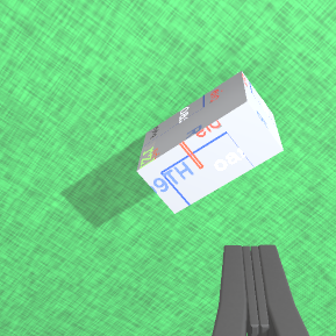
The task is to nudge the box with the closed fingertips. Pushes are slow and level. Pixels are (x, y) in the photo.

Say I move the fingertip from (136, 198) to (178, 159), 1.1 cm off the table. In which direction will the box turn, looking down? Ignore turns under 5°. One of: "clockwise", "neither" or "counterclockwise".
neither
